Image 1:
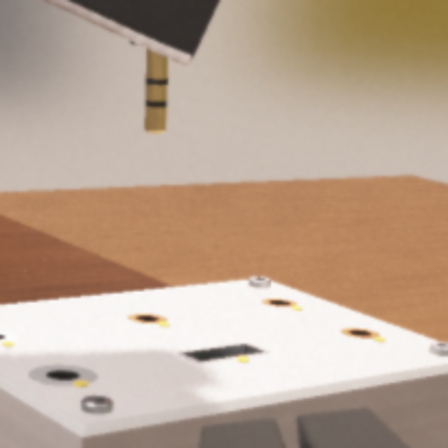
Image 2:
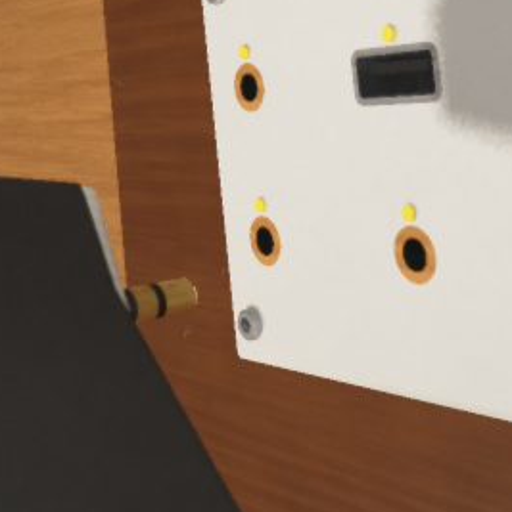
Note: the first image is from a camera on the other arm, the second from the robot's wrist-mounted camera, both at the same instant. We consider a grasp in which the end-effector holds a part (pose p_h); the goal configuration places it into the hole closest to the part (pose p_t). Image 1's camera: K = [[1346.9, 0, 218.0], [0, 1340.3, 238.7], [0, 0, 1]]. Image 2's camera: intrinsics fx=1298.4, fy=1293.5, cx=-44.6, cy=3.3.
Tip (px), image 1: x=155, y=132
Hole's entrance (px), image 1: x=147, y=318
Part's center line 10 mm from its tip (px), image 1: x=157, y=69
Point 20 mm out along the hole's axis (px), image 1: x=155, y=199
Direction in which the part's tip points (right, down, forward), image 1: [-0.04, 0.98, 0.20]
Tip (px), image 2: x=190, y=294
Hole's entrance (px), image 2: x=414, y=255
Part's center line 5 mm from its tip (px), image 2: x=150, y=301
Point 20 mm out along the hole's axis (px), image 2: x=271, y=277
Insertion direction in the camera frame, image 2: [0.92, -0.04, 0.40]
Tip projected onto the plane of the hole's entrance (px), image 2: x=419, y=258
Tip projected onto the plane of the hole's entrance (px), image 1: x=143, y=318

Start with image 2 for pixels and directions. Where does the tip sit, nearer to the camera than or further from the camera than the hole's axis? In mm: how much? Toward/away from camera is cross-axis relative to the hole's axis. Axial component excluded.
0.6 mm nearer
